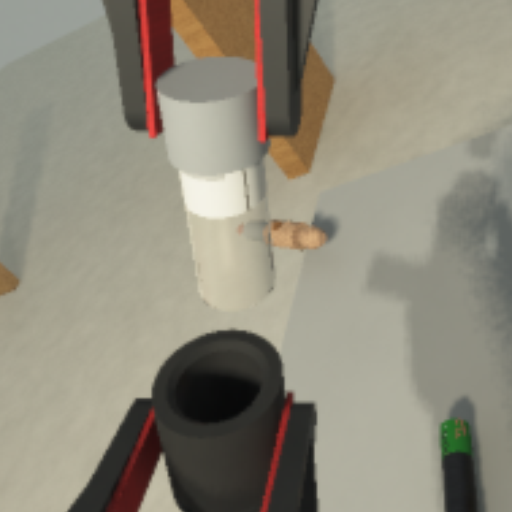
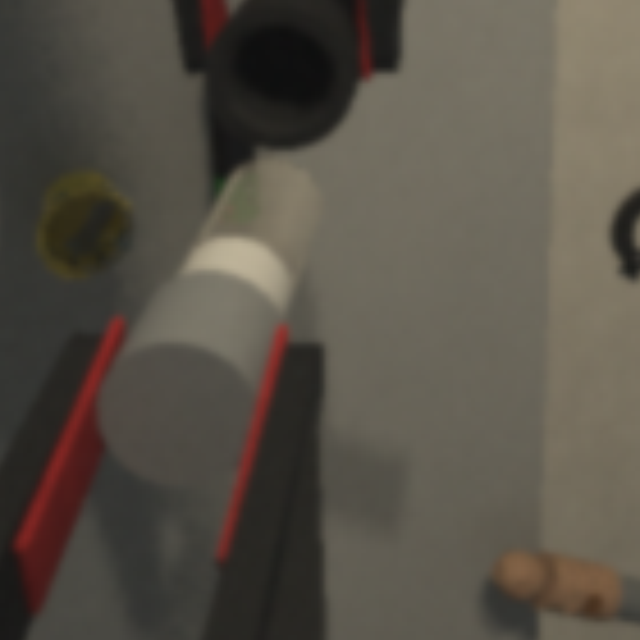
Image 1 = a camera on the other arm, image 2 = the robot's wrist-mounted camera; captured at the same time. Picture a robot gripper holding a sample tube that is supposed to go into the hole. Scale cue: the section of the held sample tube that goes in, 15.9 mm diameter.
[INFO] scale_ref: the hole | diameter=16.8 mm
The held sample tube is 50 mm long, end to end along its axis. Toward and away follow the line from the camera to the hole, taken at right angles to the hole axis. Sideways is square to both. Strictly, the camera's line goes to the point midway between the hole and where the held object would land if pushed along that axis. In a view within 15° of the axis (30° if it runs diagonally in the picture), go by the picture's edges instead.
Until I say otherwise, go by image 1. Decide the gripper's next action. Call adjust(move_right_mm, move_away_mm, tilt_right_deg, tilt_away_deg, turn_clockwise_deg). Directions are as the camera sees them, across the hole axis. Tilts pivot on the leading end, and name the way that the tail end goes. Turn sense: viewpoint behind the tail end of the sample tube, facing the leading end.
adjust(-6.4, -16.5, 0, 0, 0)
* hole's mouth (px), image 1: (218, 379)
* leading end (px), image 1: (238, 286)
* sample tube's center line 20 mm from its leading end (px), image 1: (228, 210)
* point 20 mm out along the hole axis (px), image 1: (206, 302)
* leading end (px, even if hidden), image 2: (273, 202)
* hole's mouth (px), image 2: (279, 79)
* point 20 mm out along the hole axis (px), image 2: (249, 133)
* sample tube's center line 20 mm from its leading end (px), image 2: (242, 272)
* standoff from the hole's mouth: 7.1 mm
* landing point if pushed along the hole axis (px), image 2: (283, 180)
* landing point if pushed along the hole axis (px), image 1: (241, 311)
